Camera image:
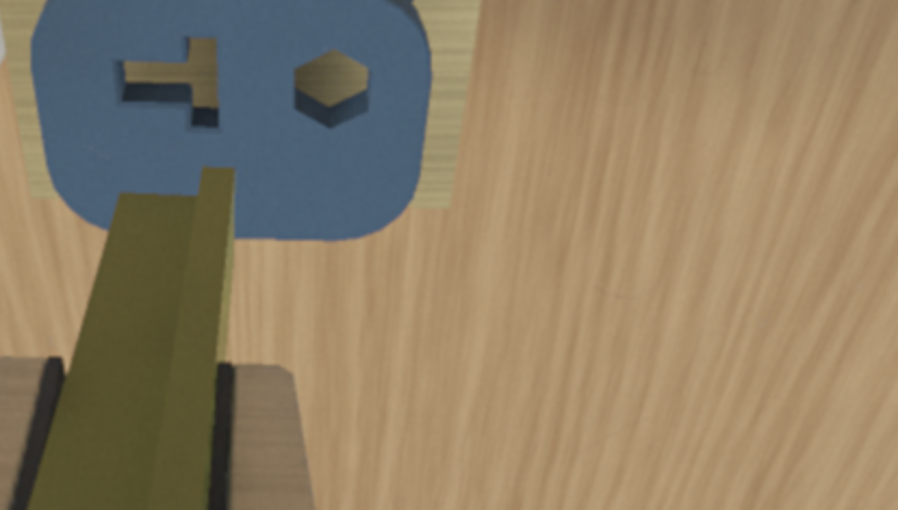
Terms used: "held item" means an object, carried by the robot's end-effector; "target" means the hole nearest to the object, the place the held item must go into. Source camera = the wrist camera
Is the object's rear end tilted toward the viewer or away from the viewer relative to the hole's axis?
toward

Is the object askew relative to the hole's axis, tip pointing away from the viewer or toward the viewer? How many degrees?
away, 6°

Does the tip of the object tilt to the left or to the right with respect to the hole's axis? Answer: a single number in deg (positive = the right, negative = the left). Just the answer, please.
+1

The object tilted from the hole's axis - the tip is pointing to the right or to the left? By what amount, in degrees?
right, 1°

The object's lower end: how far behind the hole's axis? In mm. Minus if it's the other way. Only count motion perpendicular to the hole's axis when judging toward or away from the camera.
0.0
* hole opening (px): (168,85)
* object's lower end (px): (177,216)
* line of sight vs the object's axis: 29°
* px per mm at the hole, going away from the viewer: 5.5
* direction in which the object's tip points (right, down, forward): [-0.03, -0.59, 0.80]
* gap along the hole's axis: 36.3 mm
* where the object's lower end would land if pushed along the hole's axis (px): (195,90)
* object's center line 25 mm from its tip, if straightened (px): (160,334)
